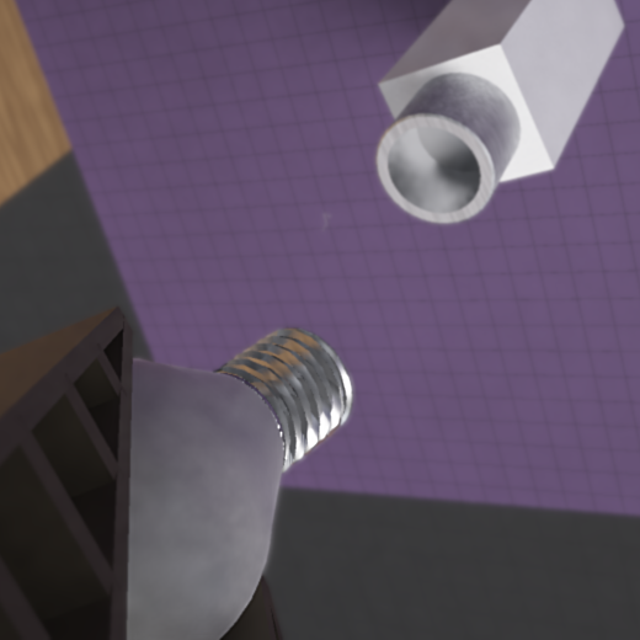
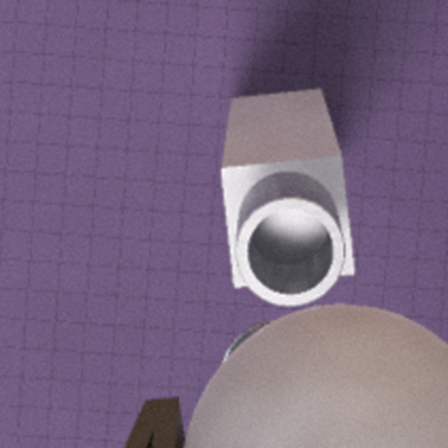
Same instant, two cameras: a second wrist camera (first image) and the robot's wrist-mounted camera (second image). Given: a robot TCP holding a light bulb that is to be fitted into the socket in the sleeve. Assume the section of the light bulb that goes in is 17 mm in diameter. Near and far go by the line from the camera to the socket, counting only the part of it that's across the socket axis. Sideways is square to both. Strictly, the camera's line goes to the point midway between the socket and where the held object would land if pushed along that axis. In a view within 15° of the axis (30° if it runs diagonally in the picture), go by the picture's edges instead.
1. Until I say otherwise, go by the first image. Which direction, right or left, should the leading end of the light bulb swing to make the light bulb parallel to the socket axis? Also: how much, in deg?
Left, 15°

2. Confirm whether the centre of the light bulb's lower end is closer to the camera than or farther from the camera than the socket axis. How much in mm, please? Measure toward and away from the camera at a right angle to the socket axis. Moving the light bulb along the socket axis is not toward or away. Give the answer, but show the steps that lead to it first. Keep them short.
The first image: leading end at (308, 378), socket at (433, 170)
The second image: leading end at (273, 376), socket at (290, 252)
Let g be the gap along the axis, d the offset away from the first image's camera, and s the offset to the right in the first image
s ≈ 1.8 mm
In the first image it looks 35.1 mm out along the axis: 0.55 g + 0.84 d - 0.01 s = 35.1
In the second image it looks 17.3 mm out along the axis: 0.34 g - 0.74 d + 0.58 s = 17.3
Solving: g = 57.2 mm, d = 4.3 mm
Answer: Farther, 4.3 mm

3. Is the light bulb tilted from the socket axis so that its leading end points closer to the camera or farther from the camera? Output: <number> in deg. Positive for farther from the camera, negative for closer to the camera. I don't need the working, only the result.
1
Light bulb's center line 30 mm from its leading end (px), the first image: (167, 479)
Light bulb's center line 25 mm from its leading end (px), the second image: (315, 437)
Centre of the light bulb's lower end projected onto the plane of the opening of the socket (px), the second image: (269, 243)
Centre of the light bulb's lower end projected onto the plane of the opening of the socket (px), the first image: (430, 192)

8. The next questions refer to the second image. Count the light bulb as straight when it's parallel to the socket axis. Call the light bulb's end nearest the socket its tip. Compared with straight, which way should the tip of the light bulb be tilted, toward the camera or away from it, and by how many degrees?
Toward the camera, 9°

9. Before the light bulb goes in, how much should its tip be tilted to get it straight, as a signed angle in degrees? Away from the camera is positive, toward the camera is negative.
-9°
